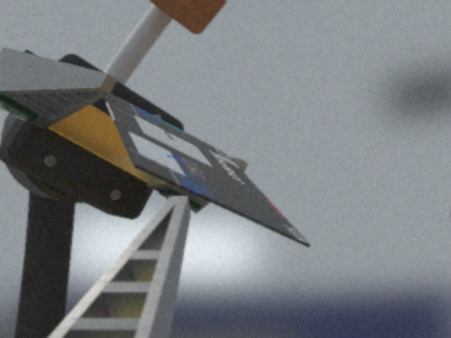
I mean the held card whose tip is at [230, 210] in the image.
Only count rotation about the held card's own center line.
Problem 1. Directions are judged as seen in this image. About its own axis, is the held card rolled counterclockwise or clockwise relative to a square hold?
Counterclockwise
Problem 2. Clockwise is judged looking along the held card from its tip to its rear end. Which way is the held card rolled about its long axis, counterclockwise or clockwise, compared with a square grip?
Counterclockwise
